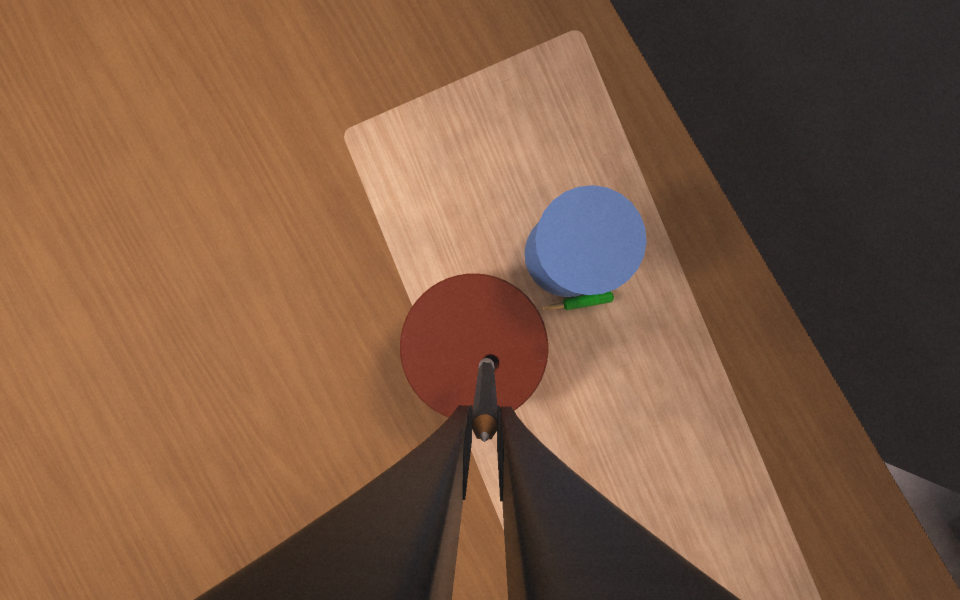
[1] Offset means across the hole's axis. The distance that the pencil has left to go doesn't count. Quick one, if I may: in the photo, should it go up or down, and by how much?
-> Down, 5.2 mm
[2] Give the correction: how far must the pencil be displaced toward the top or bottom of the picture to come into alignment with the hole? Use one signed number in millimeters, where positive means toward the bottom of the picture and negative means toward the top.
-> +5.2 mm
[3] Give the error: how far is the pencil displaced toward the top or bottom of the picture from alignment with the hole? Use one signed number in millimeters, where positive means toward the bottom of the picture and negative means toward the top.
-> -5.2 mm
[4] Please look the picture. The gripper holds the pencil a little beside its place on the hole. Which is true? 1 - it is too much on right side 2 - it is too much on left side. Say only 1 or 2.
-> 2
